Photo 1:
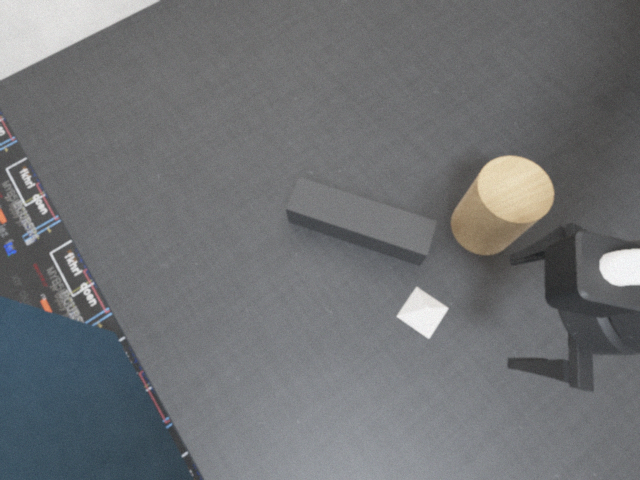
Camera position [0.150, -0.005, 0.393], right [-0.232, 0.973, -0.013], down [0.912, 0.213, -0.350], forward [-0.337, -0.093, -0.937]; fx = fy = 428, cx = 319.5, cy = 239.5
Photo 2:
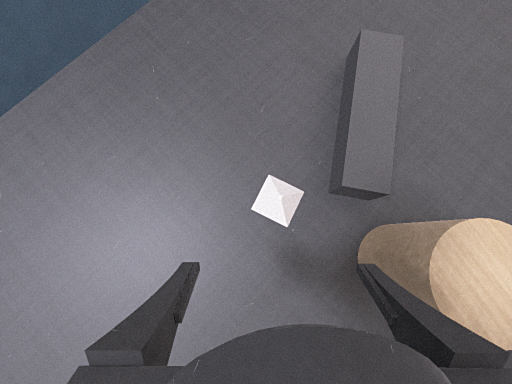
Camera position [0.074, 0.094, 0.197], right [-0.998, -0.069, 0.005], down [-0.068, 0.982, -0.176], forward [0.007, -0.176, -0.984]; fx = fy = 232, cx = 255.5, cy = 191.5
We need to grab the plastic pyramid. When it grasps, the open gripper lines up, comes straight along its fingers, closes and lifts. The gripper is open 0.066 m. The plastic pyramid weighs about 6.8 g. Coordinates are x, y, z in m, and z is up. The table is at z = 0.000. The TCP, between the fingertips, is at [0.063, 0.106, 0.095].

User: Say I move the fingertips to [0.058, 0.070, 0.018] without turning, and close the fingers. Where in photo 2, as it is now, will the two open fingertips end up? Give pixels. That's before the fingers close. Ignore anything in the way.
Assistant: [234, 203] and [319, 204]

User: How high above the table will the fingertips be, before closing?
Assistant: 0.018 m

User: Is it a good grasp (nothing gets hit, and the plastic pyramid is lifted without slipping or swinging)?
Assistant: No

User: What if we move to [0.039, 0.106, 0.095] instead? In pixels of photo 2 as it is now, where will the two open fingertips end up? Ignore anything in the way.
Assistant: [256, 269] and [412, 270]

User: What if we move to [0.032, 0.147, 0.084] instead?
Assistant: [266, 362] and [416, 363]
